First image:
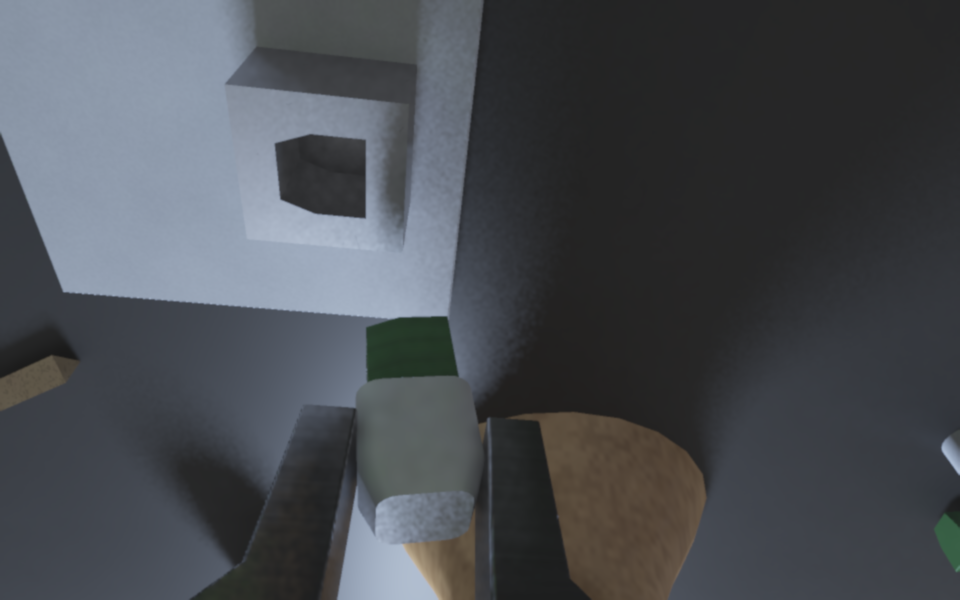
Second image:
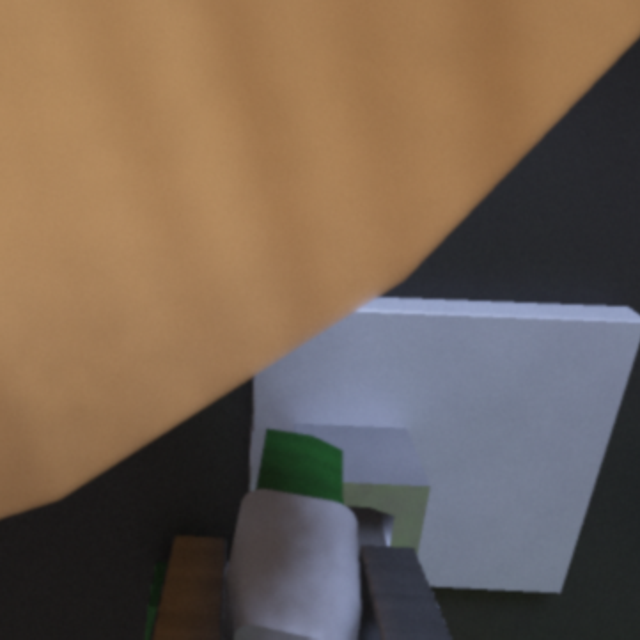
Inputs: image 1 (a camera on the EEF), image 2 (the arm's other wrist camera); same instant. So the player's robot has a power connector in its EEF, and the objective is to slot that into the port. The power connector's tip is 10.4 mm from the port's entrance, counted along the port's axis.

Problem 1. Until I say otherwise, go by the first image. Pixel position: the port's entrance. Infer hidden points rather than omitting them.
(321, 176)
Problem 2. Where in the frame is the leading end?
(405, 345)
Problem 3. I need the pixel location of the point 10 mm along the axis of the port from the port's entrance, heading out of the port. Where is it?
(310, 206)
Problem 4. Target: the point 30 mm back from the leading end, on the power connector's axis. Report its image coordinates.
(420, 479)
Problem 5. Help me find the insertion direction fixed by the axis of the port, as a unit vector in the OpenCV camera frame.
[-0.01, -0.63, 0.77]
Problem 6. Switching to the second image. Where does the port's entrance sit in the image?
(359, 532)
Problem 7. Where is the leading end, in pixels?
(301, 464)
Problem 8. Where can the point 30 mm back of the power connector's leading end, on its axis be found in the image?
(289, 616)
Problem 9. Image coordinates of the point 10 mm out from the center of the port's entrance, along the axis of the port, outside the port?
(368, 573)
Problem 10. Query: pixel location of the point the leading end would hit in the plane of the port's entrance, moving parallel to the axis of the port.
(297, 428)
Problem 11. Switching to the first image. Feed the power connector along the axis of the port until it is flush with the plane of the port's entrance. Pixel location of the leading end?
(409, 310)
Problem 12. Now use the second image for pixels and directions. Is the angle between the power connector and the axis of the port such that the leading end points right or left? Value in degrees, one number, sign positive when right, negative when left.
+9
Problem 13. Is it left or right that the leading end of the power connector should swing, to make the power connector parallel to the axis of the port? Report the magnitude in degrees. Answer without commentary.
Left, 9°
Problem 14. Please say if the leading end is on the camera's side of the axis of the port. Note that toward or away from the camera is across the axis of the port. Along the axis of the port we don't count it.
Yes
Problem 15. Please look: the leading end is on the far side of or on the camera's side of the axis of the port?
Camera's side
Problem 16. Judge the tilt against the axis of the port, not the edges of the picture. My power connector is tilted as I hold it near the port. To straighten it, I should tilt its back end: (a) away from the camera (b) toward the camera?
a
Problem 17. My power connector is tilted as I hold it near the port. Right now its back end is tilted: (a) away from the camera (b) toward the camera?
b
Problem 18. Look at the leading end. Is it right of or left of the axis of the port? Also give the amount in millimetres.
Left, 9 mm
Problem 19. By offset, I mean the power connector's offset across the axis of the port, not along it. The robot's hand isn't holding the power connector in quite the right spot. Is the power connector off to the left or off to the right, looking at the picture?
It's off to the left.
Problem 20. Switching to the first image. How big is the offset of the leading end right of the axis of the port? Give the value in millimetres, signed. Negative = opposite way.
+22
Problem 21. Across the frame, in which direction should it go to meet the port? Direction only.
left
